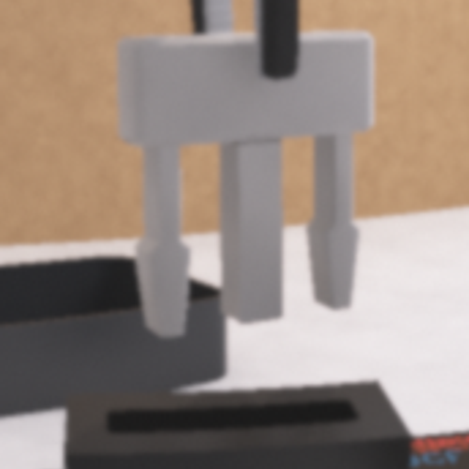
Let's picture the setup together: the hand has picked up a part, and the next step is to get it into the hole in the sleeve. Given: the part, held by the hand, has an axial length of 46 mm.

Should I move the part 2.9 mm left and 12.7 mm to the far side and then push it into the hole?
Not yet. That move goes the wrong way. Tilt the part's tail end 4.0 degrees to the near side, pivoting on its leading end. Turn it 18.4 degrees clockwise, as seen from its tail end. Shift the part 2.9 mm left and 12.7 mm to the near side. Then guide it straight in.
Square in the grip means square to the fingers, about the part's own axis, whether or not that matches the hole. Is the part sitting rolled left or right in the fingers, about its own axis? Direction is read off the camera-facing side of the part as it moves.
left
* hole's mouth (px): (232, 417)
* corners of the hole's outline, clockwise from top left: (106, 410), (349, 398), (361, 420), (106, 433)
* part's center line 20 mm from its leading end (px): (250, 197)
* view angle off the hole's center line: 63.2 degrees
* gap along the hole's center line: 12.1 mm
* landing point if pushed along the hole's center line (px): (251, 383)
